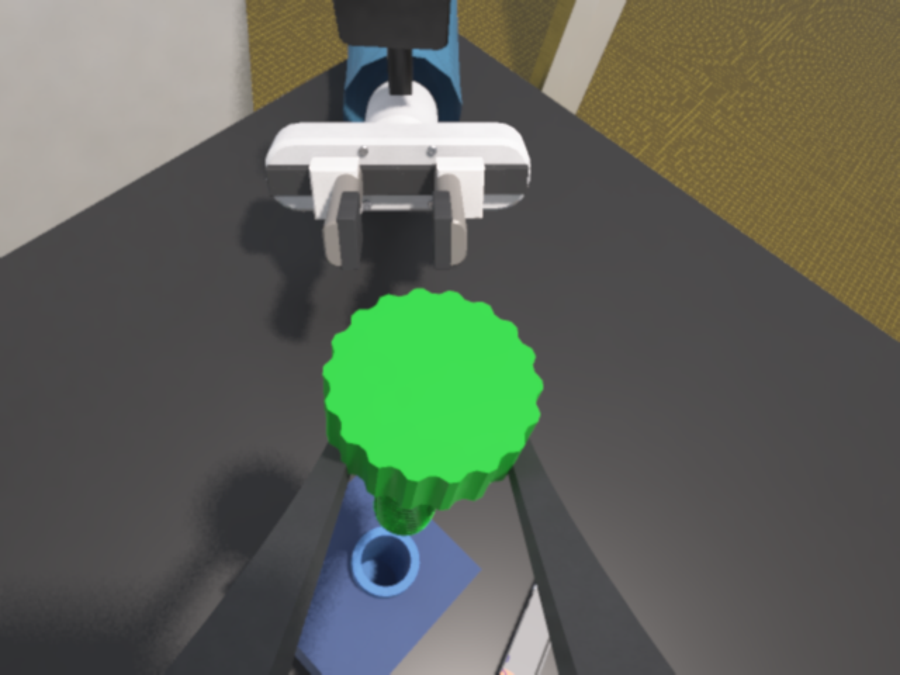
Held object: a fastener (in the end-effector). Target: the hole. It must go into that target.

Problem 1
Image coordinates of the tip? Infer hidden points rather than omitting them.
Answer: (403, 507)
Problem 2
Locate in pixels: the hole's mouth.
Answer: (386, 560)
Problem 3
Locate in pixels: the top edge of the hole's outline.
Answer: (387, 534)
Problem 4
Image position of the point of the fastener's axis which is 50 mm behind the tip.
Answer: (418, 444)
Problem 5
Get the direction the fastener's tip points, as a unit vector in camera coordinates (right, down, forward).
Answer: [-0.14, 0.54, 0.83]
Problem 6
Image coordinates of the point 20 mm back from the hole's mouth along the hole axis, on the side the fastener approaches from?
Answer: (392, 549)
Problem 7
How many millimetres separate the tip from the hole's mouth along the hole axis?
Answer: Hard to tell when looking along the axis: probably 42 to 71 mm. A look from the side would settle it.
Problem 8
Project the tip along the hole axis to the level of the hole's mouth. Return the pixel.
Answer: (382, 551)
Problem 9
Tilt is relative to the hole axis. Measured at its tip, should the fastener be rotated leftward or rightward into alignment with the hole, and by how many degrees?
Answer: Leftward, 3°
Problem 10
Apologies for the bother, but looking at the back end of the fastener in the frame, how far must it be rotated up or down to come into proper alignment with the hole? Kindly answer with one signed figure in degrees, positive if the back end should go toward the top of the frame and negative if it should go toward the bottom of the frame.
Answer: -3°
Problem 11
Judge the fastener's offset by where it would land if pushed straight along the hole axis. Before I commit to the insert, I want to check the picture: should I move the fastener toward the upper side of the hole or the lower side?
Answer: Move it toward the lower side in the picture.
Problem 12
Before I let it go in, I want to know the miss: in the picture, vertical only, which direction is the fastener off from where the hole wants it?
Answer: Up
